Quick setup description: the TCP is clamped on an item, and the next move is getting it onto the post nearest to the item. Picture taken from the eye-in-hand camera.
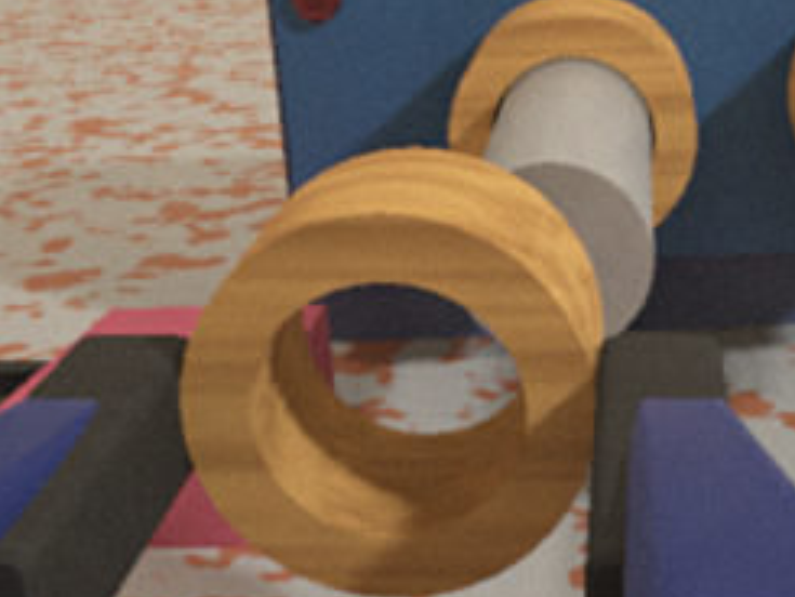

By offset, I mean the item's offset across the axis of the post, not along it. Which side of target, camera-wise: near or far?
Far.
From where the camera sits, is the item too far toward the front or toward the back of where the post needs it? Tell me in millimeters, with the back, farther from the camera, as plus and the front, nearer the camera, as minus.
+3 mm
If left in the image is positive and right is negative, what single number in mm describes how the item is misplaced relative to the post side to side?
+9 mm
